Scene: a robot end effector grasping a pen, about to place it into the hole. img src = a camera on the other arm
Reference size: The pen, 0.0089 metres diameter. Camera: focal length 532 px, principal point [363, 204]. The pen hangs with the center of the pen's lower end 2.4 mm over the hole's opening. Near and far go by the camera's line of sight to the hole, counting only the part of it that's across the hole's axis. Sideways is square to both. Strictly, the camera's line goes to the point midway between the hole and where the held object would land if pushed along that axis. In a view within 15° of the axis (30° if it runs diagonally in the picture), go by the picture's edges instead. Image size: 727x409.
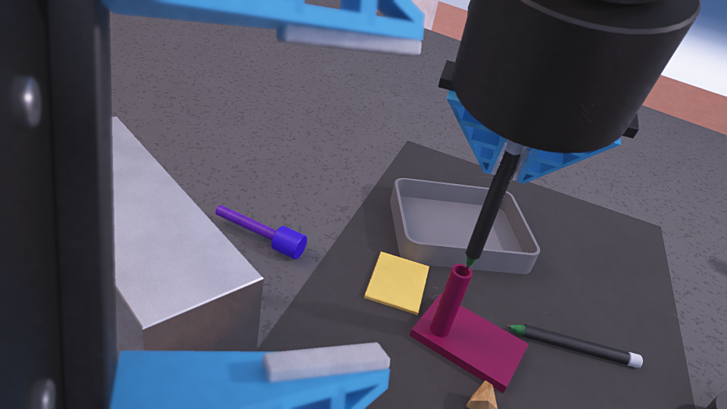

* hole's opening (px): [462, 270]
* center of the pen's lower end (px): [467, 268]
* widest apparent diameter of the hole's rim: 16 px
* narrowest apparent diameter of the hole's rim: 10 px
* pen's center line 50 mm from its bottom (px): [492, 204]
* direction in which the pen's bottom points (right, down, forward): [-0.15, 0.78, 0.61]
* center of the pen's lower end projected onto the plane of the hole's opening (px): [466, 271]
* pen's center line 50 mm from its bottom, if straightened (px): [493, 202]
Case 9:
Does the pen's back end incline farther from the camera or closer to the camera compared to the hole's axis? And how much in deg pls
closer, 3°
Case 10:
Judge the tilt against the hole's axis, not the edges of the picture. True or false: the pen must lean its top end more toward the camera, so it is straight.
False
